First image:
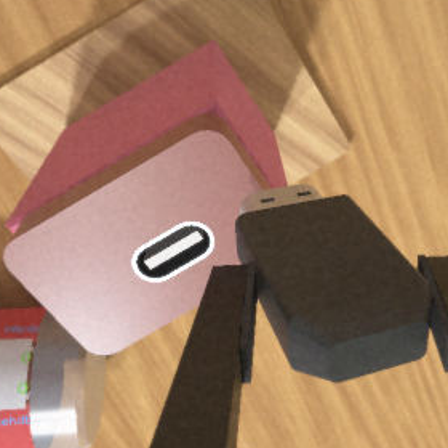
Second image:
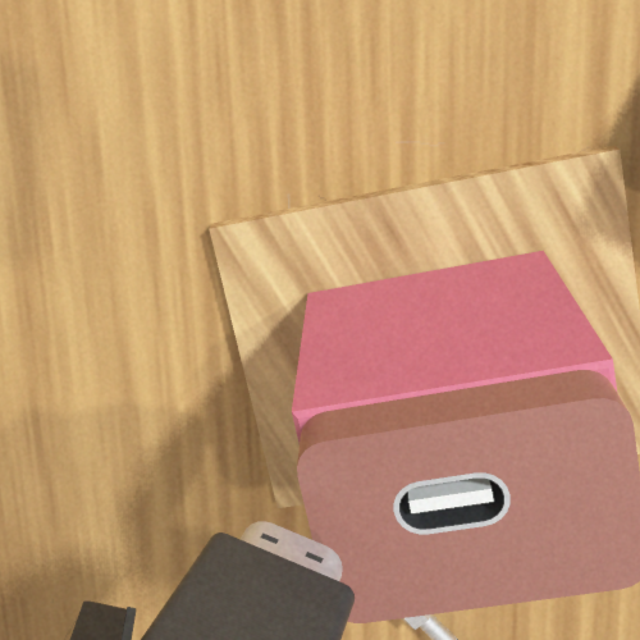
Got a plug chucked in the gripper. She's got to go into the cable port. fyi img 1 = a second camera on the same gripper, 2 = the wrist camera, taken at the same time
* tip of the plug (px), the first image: [279, 204]
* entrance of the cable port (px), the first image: [173, 252]
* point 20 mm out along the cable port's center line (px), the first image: [167, 305]
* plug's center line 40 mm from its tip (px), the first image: [358, 319]
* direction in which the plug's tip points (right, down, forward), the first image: [-0.37, -0.40, 0.84]
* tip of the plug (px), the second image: [292, 554]
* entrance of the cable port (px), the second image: [451, 503]
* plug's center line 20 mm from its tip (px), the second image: [256, 623]
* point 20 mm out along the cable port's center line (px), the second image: [464, 577]
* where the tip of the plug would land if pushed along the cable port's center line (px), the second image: [294, 529]
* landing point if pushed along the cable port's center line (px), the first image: [276, 189]

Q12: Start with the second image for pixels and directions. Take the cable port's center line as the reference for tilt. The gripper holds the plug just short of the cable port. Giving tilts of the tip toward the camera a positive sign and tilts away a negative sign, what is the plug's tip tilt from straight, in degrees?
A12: -5°

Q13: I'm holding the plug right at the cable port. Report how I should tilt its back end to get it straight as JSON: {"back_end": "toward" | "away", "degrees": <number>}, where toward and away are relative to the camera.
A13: {"back_end": "away", "degrees": 5}

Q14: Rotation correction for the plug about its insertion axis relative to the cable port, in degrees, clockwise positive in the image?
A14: -28

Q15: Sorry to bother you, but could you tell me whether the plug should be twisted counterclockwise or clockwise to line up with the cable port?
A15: Counterclockwise

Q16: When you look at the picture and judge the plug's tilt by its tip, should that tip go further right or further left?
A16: The tip should go further left.

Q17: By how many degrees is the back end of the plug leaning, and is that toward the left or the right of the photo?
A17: 11°, toward the left.

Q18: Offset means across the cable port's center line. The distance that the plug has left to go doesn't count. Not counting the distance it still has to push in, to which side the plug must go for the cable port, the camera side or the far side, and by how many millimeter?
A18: To the camera side, 5 mm.

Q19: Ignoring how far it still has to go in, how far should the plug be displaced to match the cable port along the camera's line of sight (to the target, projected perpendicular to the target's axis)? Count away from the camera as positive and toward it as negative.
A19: -5 mm
